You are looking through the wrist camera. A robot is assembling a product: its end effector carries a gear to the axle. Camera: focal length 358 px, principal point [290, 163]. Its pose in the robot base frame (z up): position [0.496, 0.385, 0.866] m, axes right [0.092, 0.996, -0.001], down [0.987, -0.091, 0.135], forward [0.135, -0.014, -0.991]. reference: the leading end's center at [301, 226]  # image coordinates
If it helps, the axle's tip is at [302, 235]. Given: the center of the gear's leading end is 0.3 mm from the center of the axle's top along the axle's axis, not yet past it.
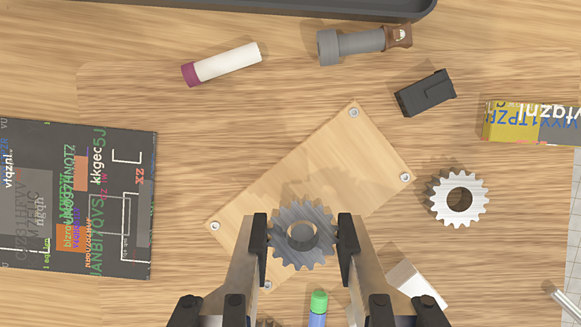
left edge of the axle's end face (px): [290, 236]
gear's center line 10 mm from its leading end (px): [302, 233]
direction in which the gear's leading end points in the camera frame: [0.00, -0.14, 0.99]
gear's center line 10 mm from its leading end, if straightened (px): [302, 233]
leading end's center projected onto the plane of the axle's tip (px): [301, 226]

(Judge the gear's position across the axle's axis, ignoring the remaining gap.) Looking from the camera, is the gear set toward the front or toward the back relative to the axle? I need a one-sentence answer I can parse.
It is set toward the front.

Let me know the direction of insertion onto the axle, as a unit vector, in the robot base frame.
[0.00, 0.00, -1.00]

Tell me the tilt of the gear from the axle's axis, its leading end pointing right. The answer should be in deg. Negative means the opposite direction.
0

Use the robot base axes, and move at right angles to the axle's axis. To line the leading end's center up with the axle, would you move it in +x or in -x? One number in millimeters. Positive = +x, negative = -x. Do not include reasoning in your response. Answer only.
4.2
